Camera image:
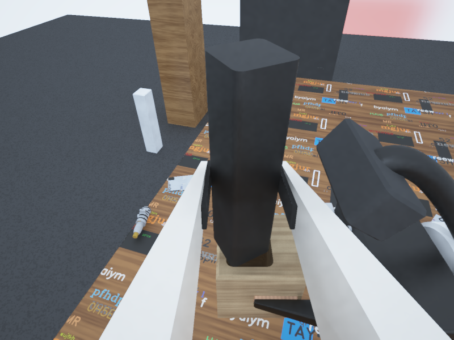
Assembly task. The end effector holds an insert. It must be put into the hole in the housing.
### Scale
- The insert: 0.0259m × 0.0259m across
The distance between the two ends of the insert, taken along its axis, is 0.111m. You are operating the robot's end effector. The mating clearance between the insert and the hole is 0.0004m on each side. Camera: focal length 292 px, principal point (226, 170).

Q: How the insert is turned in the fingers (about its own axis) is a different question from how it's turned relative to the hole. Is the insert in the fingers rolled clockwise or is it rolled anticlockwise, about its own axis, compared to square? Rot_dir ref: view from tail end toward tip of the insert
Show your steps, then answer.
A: Across its tip, its midline runs from (221, 251) to (259, 234)
Square in the fingers, that would run from (219, 242) to (262, 242)
So it's rolled about 28° anticlockwise
=> Anticlockwise
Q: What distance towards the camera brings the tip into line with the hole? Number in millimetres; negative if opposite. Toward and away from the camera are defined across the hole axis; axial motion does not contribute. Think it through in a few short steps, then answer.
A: Tip at (240, 242), hole at (248, 246)
Gap along the axis ≈ 0.1 mm
Pushed straight in, it lands at (240, 242)
Its miss has a component of 3.1 px further from the camera
Scale that way ≈ 1.42 px/mm
Offset = 3.1 / 1.42 = 2.2 mm
=> 2.2
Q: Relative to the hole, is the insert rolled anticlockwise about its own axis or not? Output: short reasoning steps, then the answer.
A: Across its tip, its midline runs from (221, 251) to (259, 234)
Matched to the hole, that would run from (219, 242) to (262, 242)
So it's rolled about 28° anticlockwise
=> Yes
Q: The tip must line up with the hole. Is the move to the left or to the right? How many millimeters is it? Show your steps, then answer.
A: Tip at (240, 242), hole at (248, 246)
Gap along the axis ≈ 0.1 mm
Pushed straight in, it lands at (240, 242)
Its miss has a component of 8.1 px to the left
Scale that way ≈ 1.69 px/mm
Offset = 8.1 / 1.69 = 4.8 mm
=> Right, 4.8 mm
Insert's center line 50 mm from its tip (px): (244, 181)
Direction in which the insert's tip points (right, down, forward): [0.00, 0.76, 0.65]
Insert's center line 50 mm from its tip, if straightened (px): (244, 181)
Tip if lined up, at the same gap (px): (248, 246)
